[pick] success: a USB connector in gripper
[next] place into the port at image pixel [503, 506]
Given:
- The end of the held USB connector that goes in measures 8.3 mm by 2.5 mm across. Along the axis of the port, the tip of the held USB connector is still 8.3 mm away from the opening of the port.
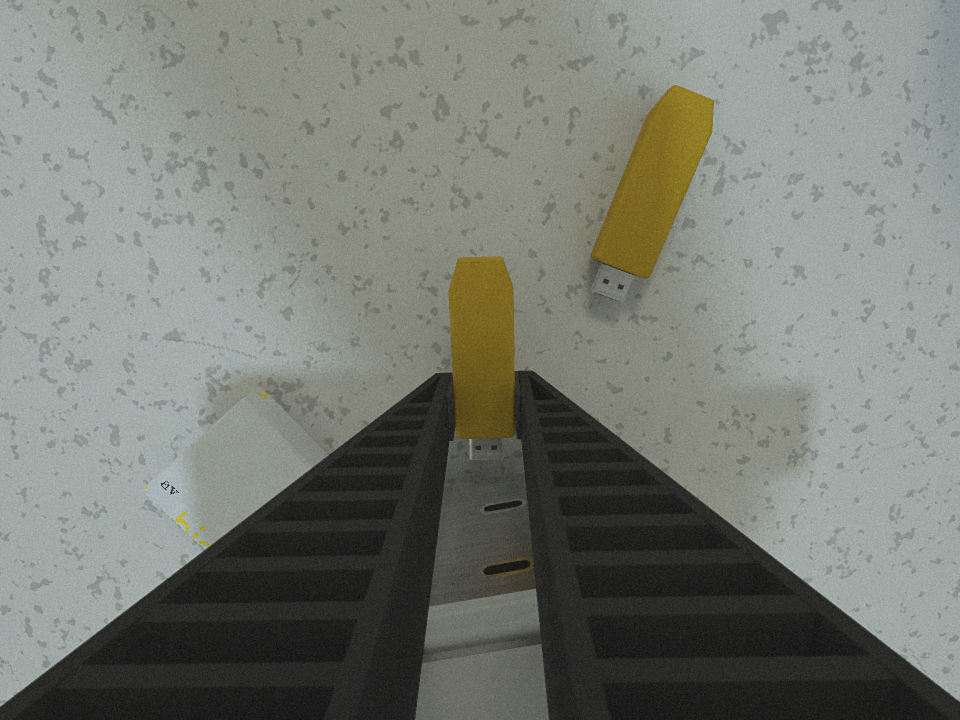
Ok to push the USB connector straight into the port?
No. Tilt the USB connector's tail end 9 degrees to the left and 7 degrees further from the camera, pivoting on its tip. Shift the USB connector 1.4 mm to the right and 8.6 mm nearer to the camera. Then guide it straight in.
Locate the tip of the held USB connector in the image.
[486, 458]
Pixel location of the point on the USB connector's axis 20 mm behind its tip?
[484, 377]
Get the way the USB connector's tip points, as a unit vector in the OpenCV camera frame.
[0.03, 0.95, 0.32]
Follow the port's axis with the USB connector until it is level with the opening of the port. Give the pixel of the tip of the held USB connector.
[493, 490]
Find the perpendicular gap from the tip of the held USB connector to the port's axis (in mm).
8.7 mm
